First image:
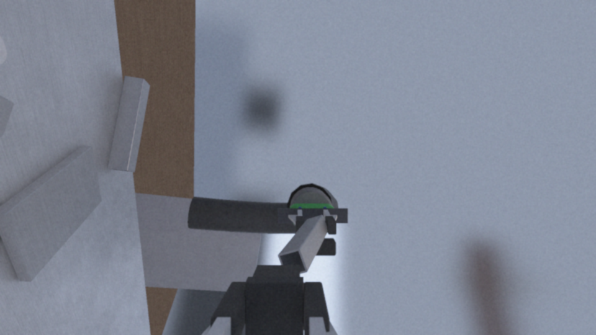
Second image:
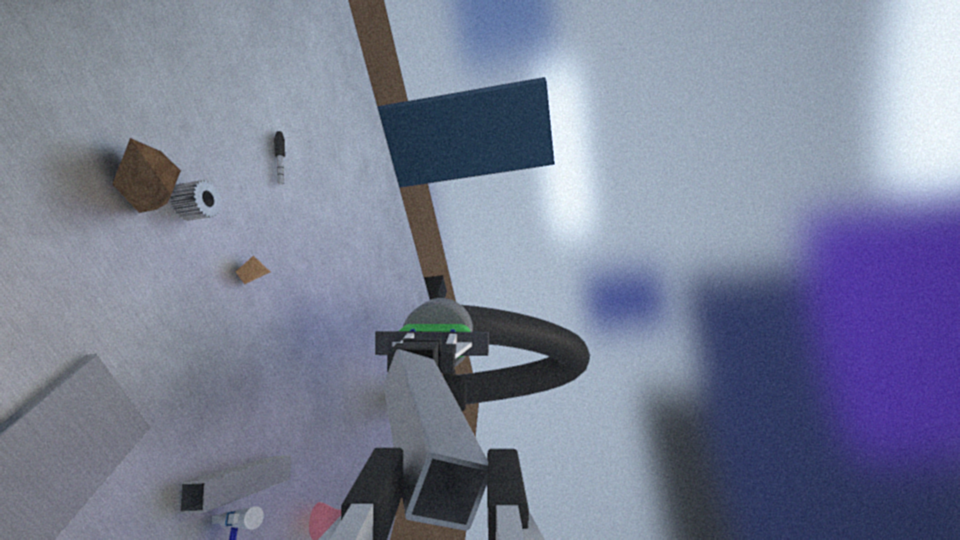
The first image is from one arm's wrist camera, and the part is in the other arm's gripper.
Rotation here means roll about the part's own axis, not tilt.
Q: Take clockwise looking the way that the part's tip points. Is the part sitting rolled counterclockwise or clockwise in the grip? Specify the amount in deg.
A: clockwise, 20.7°
